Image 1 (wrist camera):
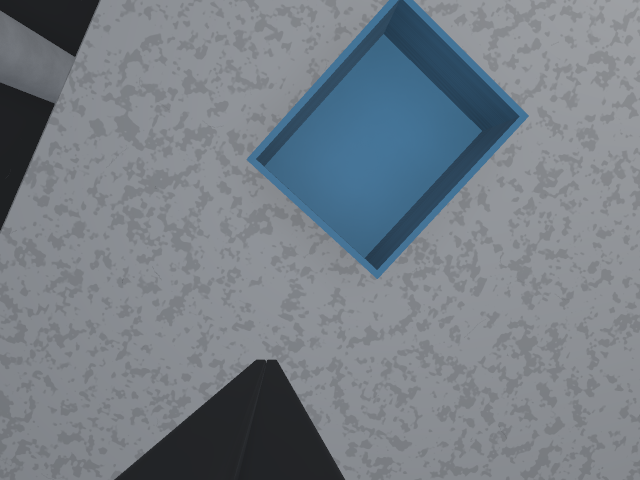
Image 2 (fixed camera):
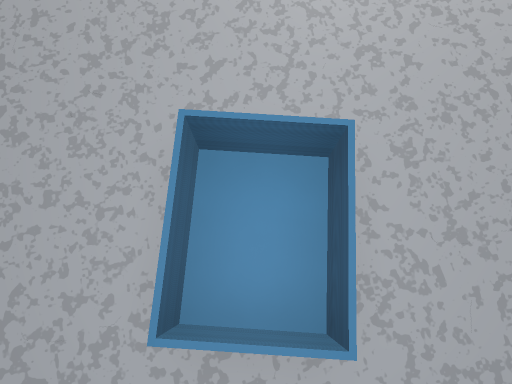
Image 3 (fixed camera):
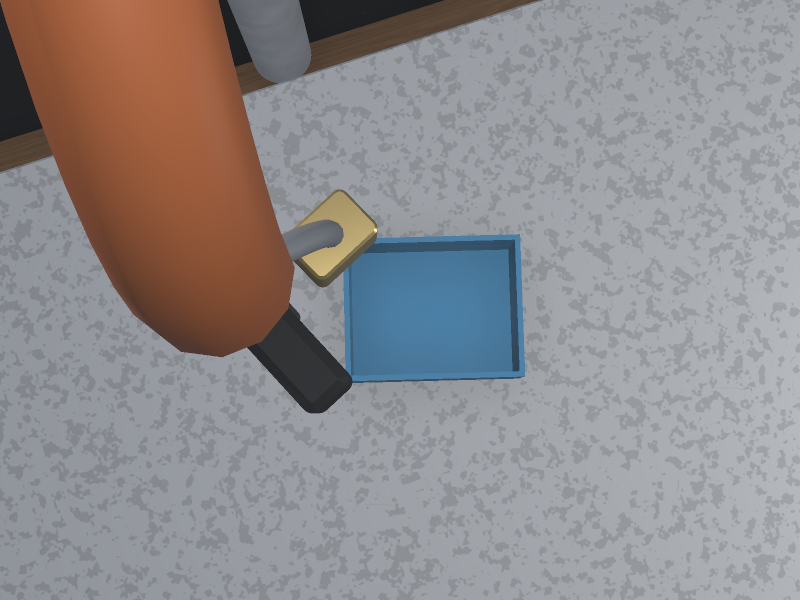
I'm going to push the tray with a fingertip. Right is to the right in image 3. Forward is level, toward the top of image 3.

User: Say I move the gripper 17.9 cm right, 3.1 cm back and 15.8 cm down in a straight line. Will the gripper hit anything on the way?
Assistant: Yes.
